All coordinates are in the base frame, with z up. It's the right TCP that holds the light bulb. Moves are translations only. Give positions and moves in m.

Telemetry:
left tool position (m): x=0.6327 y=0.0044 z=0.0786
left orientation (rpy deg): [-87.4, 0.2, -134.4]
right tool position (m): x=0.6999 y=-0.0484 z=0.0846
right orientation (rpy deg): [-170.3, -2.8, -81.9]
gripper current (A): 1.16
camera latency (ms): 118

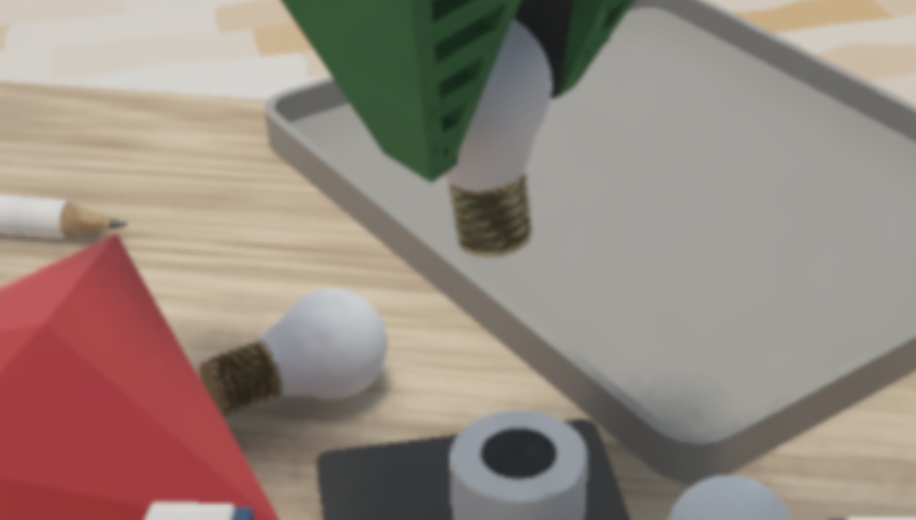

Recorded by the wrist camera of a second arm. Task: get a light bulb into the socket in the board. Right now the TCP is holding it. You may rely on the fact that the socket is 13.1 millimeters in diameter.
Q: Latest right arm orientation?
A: [-170.3, -2.8, -81.9]
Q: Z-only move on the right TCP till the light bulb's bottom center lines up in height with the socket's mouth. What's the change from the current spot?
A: x=0.0000 y=0.0000 z=-0.0414
